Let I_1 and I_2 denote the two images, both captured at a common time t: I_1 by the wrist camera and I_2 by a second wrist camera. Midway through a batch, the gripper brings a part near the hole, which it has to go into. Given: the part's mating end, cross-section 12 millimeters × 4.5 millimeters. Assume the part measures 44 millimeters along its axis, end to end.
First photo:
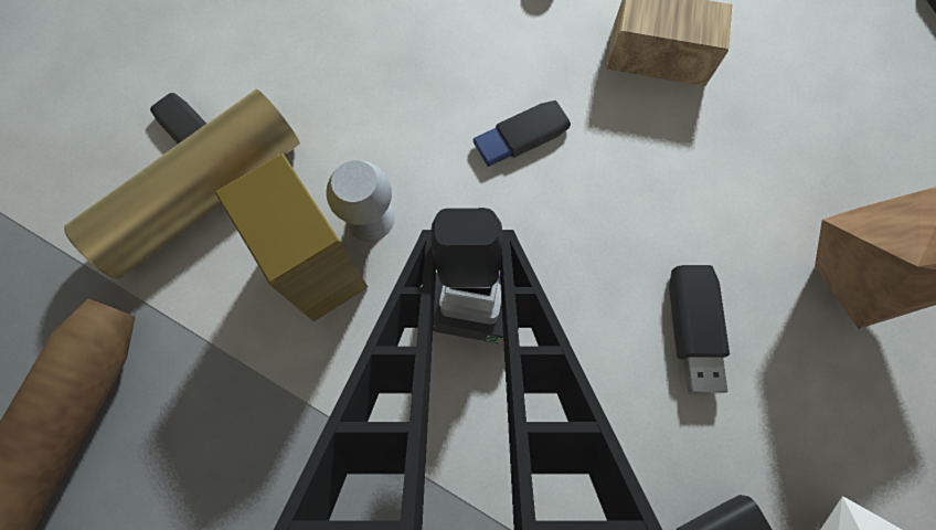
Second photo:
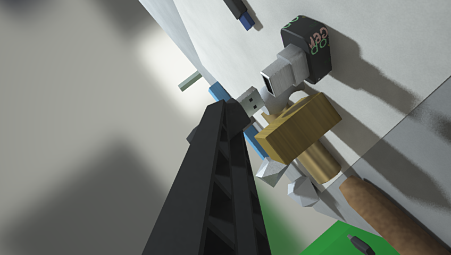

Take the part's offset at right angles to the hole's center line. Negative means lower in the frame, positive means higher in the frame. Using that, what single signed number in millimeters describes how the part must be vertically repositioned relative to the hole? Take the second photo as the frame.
+1 mm

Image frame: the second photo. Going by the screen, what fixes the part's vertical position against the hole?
Bring it higher

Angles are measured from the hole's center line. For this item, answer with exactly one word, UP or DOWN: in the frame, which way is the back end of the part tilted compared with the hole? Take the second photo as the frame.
DOWN
